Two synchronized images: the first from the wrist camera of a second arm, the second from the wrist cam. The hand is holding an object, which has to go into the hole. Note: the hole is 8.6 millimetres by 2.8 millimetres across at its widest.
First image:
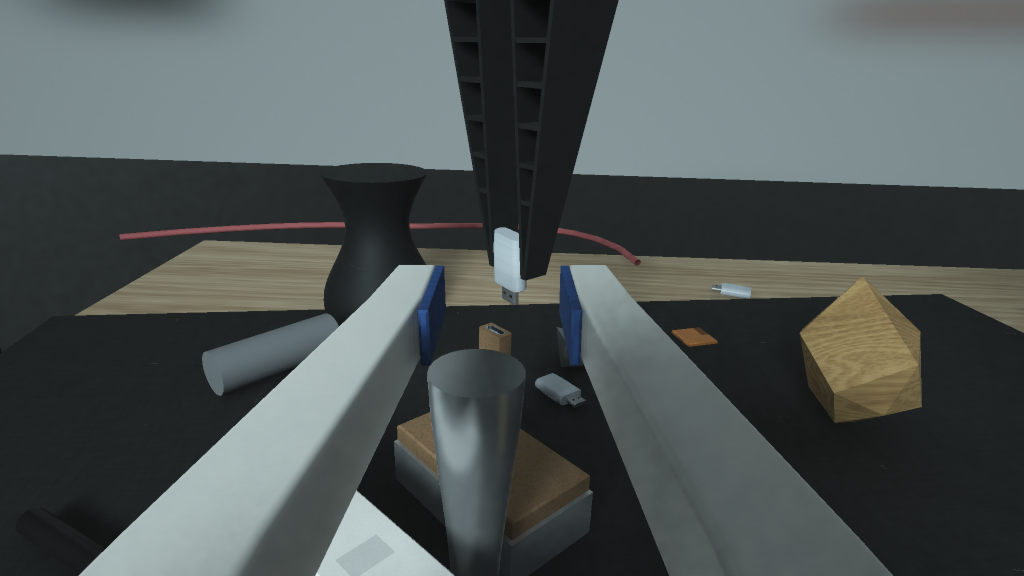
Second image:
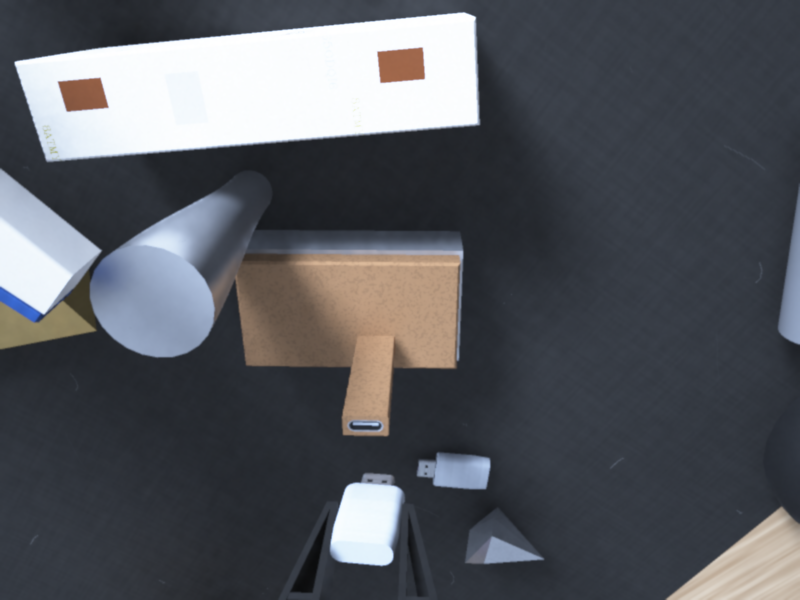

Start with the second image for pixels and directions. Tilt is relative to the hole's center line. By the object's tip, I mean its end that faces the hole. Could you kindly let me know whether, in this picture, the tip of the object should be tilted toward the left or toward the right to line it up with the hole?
The tip should be tilted toward the left.

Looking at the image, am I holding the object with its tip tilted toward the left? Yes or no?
No

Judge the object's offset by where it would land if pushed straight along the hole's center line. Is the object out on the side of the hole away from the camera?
Yes

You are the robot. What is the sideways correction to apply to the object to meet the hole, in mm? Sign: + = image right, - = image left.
-5 mm

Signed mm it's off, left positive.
-5 mm

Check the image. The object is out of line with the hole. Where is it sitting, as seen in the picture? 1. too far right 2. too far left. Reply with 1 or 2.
1

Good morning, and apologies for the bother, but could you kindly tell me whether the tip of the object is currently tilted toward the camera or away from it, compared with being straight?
Away

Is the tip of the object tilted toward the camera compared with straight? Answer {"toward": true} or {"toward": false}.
{"toward": false}
